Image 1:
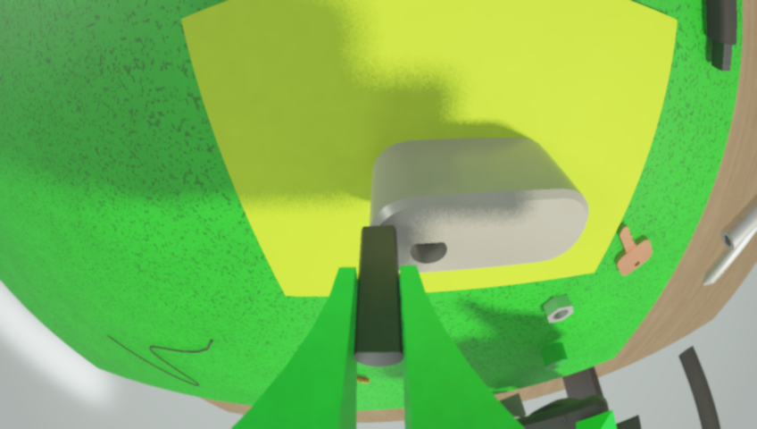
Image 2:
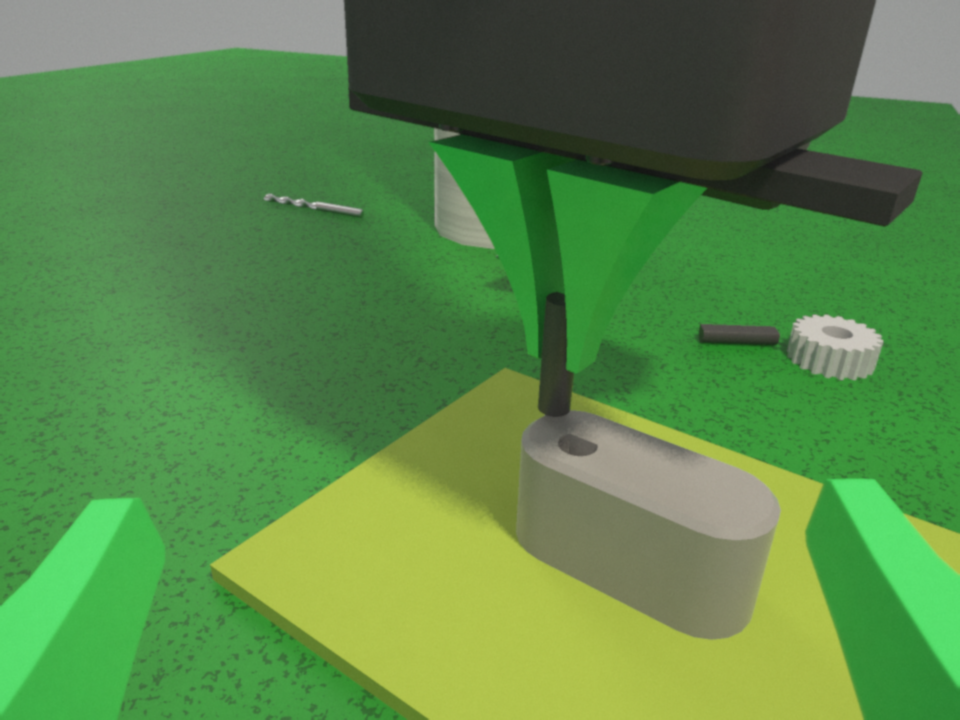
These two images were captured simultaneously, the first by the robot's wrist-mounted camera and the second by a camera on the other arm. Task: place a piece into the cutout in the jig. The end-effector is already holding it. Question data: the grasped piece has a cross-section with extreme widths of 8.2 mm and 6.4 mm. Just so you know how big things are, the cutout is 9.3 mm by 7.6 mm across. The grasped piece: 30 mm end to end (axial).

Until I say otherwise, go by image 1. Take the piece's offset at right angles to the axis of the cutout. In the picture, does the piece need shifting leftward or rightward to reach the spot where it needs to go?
It needs shifting rightward.

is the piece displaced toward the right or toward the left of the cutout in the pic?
toward the left

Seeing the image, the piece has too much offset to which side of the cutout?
The left

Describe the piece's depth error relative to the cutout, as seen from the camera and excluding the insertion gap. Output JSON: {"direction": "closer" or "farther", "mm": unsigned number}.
{"direction": "closer", "mm": 9}

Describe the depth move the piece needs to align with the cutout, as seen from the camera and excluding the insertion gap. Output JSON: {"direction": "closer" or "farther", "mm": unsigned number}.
{"direction": "farther", "mm": 9}
